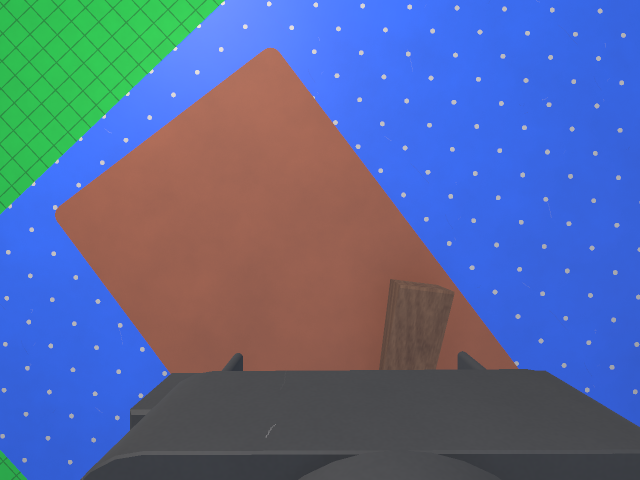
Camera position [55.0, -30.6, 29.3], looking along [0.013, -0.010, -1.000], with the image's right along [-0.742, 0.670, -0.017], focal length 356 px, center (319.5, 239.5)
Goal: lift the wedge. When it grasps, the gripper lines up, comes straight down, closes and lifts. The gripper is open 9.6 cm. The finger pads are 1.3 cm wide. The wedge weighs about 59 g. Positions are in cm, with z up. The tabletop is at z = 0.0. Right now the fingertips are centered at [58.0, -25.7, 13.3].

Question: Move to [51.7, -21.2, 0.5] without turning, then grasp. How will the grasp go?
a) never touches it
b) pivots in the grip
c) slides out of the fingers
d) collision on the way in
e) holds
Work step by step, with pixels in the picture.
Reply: Open fingertips: [374, 299] and [493, 298]
Their height above the table: 0.5 cm
Way in: clear.
The fingers overlap it by 3.3 cm from their tips.
Width at the pads: 4.2 cm
Once gripped, the pads press on it about 15° from head-on.
Weight: about 59 g
Center of mass: [411, 337], 2.9 cm horizontally from the middle of where it's gripped
The pads can hold that.
Answer: e

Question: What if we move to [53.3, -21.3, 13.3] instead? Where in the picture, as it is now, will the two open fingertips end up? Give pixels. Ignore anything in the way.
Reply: [385, 369] and [601, 368]

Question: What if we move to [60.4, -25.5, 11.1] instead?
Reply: [221, 385] and [408, 384]
